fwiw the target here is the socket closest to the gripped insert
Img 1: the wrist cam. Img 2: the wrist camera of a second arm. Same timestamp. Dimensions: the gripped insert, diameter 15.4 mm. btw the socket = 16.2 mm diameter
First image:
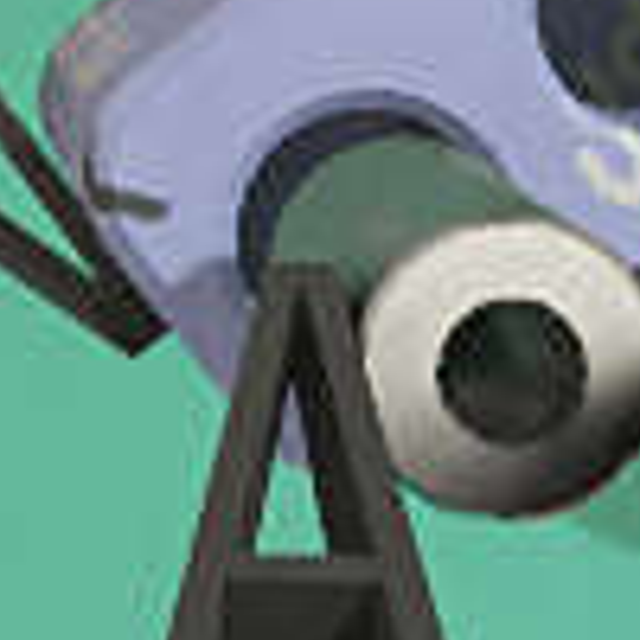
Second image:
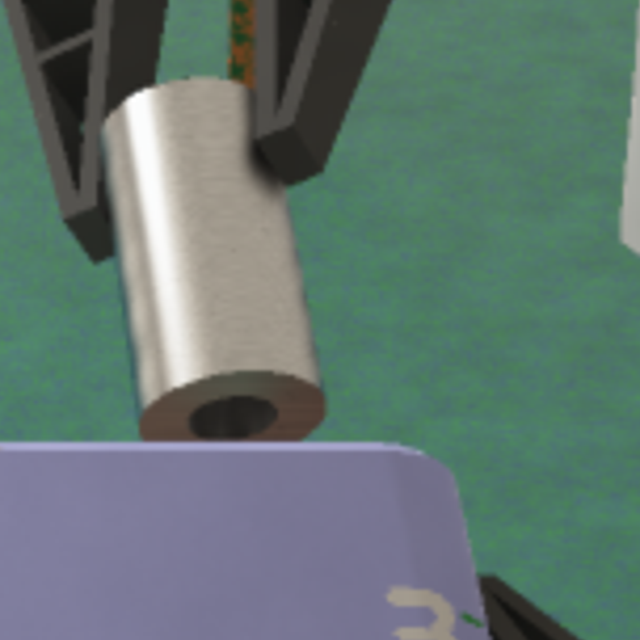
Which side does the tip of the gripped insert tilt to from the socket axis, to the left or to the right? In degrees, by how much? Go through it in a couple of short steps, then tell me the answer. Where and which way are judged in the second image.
Tip at [232, 418]
30 mm back along its center line: [185, 134]
If it were straight, that would be at [185, 132]
The difference has a component of 0.8 px to the left
At about 11.42 px/mm, that's 0.8 / 11.42 = 0.1 mm
Its back end leans asin(0.1 / 30) = 0° that way
Answer: 0 degrees
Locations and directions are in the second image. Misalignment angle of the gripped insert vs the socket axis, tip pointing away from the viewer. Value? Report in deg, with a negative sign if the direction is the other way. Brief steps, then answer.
Tip at [232, 418]
30 mm back along its center line: [185, 134]
If it were straight, that would be at [185, 132]
The difference has a component of 1.6 px away from the viewer
At about 6.51 px/mm, that's 1.6 / 6.51 = 0.2 mm
Its back end leans asin(0.2 / 30) = 0° that way
Answer: 0
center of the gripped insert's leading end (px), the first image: [401, 269]
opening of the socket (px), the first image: [369, 241]
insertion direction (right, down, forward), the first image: [-0.01, -0.08, 1.00]
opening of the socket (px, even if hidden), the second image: [251, 535]
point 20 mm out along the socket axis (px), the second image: [217, 327]
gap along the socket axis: 11.0 mm
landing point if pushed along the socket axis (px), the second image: [250, 535]
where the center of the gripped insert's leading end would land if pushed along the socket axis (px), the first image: [370, 241]
